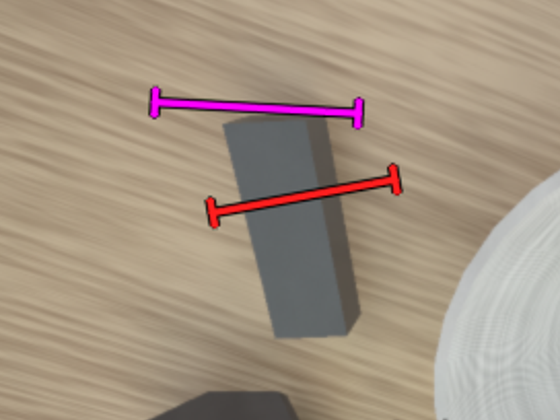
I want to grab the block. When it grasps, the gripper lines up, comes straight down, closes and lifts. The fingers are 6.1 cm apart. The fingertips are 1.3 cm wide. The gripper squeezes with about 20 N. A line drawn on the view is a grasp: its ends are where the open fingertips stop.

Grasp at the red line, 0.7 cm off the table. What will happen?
It's held firmly, and lifts cleanly.
